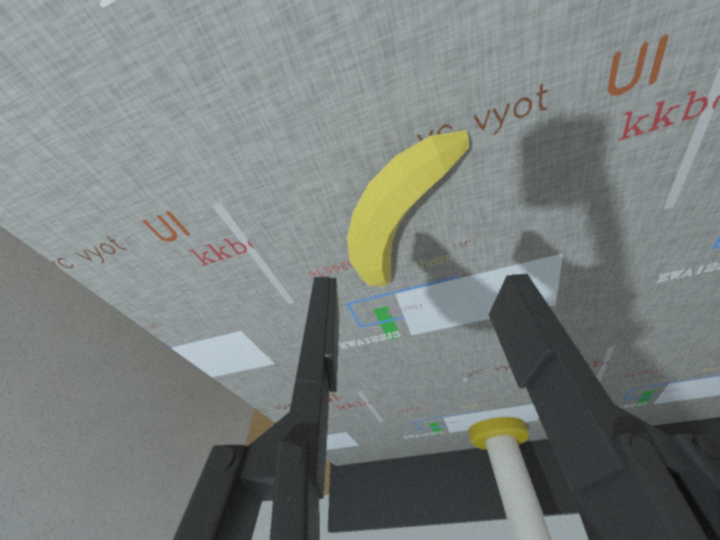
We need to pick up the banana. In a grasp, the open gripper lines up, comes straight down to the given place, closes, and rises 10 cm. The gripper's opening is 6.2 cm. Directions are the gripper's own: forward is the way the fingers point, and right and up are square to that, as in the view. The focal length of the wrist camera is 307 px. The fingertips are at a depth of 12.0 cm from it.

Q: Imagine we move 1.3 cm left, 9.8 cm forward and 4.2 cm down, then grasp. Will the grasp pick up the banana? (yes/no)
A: yes

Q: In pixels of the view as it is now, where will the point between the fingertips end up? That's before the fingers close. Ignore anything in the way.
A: (369, 234)

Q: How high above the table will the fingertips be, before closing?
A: 0.8 cm
